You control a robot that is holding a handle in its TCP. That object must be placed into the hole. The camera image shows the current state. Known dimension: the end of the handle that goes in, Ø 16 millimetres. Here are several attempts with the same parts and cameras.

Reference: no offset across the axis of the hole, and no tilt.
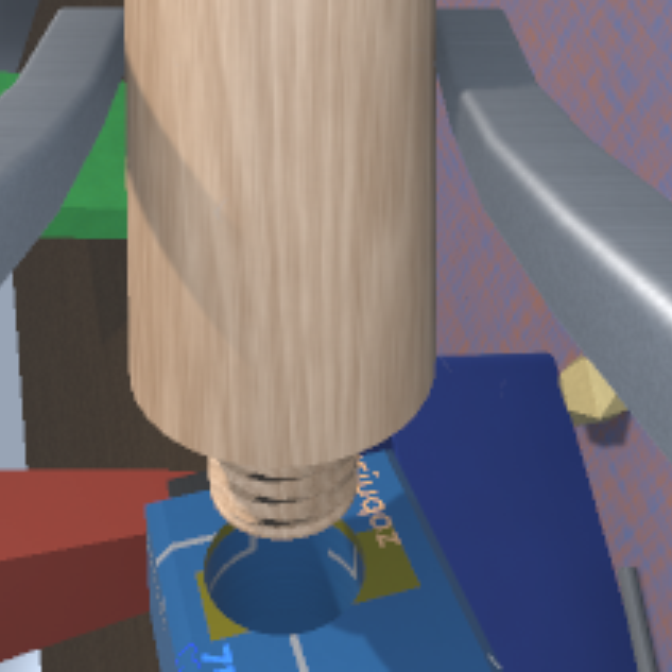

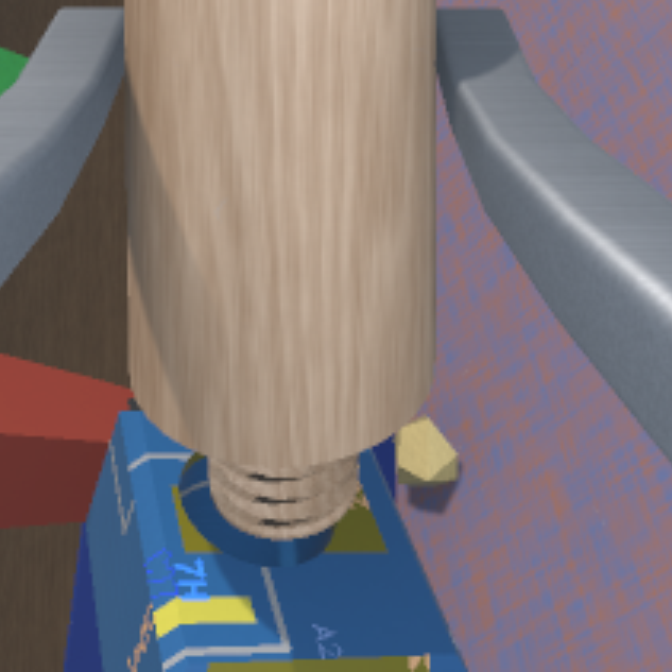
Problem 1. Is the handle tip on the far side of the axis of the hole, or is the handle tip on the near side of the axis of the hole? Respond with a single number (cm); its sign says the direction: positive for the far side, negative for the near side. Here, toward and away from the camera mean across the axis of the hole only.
-0.09
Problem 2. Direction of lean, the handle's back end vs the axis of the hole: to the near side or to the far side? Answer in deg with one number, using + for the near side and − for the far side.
+5
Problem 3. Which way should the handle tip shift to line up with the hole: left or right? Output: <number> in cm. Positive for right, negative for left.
-0.20
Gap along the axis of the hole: 0.37 cm

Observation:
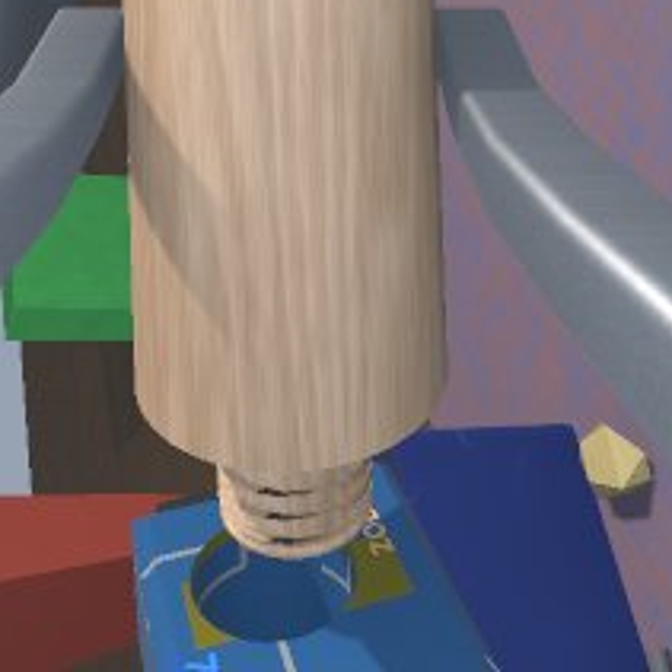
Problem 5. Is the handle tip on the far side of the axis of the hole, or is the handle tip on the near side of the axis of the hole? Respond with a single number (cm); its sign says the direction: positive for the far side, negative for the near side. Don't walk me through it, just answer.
-0.02
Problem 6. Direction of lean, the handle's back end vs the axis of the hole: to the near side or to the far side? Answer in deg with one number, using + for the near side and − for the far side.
+1
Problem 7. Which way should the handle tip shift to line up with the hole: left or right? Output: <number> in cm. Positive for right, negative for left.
-0.25
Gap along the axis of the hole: 0.80 cm

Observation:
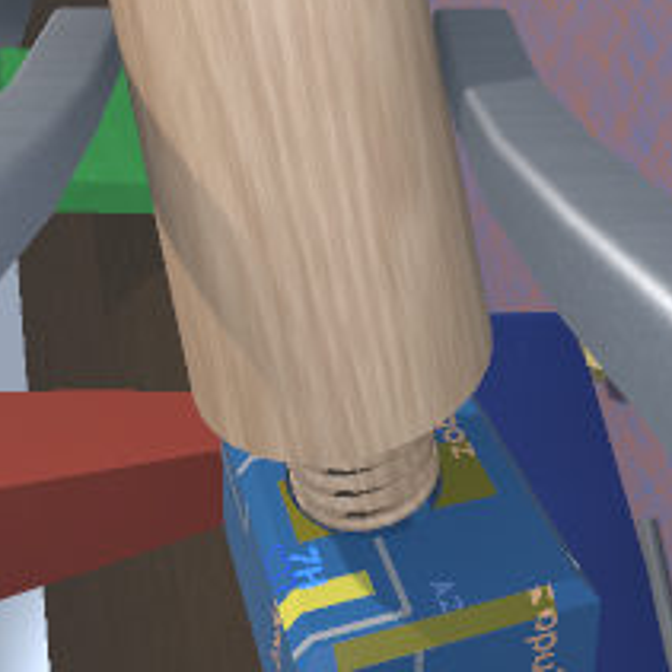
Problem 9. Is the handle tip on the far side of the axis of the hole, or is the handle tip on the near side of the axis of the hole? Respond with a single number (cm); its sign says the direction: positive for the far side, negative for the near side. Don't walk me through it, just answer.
-0.44
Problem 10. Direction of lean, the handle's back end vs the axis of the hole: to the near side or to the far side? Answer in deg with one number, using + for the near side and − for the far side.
0
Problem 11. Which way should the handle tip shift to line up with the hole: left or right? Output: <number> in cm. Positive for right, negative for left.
-0.03
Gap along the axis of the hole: 0.40 cm

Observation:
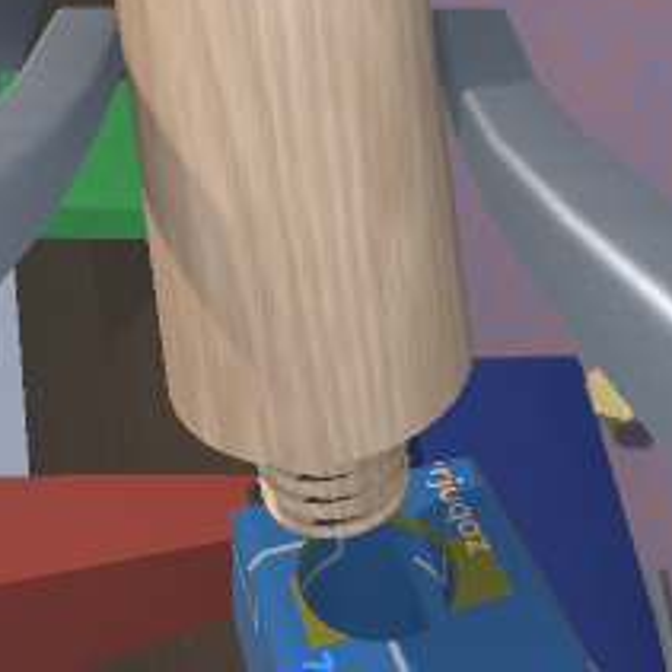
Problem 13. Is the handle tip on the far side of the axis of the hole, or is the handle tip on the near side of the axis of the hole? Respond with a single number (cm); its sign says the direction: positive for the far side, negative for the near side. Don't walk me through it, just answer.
-0.06
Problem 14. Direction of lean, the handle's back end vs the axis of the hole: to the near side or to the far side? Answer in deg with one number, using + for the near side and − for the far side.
0
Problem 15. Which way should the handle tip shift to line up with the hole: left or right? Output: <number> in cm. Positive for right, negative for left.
+0.44
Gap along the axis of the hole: 1.17 cm
